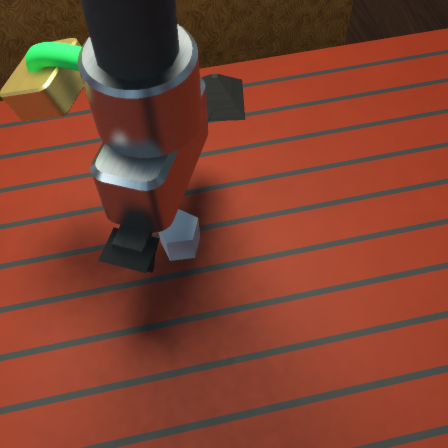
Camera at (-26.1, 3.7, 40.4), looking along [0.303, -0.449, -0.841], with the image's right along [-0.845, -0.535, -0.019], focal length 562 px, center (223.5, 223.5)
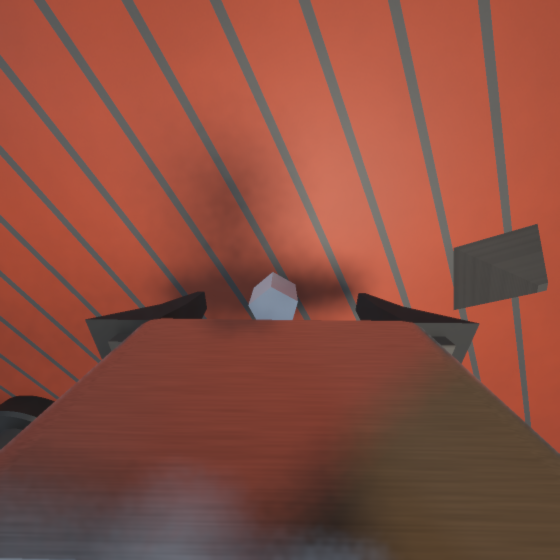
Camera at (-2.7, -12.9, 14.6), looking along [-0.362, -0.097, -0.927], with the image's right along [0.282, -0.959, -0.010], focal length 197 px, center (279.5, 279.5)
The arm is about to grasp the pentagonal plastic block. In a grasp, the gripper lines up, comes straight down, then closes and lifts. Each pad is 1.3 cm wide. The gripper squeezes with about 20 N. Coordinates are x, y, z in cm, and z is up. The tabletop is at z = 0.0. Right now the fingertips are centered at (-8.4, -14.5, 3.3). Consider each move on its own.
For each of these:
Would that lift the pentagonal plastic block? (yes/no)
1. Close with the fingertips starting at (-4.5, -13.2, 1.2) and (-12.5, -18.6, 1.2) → no
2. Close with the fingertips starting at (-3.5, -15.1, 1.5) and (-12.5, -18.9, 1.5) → no
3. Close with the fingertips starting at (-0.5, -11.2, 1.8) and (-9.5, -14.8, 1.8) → no
